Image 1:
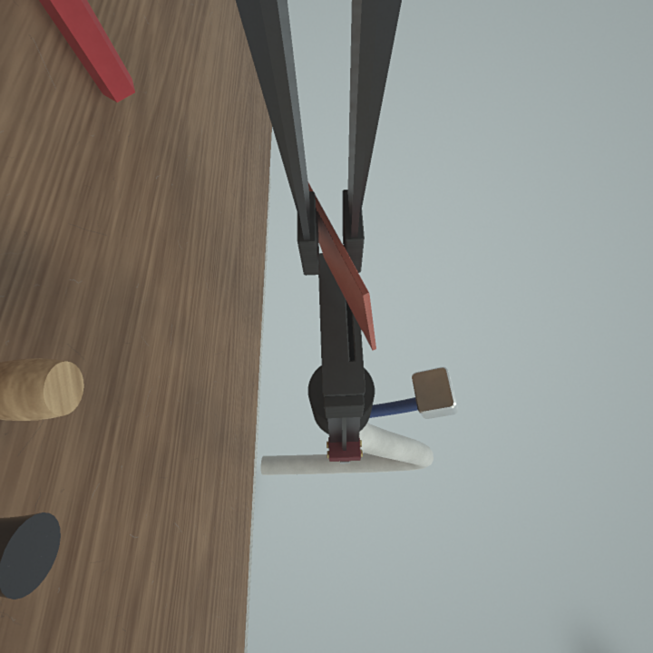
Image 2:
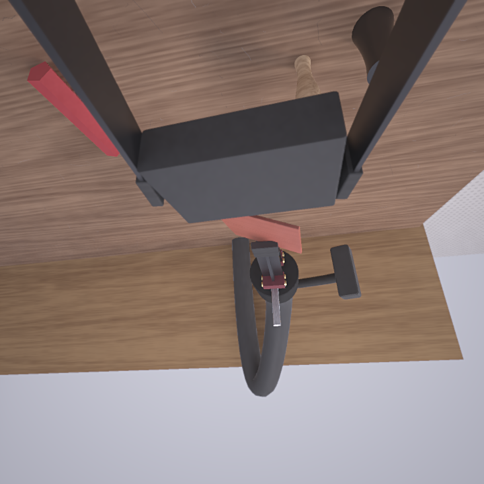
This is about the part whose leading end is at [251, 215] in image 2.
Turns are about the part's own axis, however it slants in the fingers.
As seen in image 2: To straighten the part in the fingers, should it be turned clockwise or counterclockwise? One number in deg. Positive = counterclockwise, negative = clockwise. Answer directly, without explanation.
22
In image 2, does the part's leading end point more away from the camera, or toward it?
toward
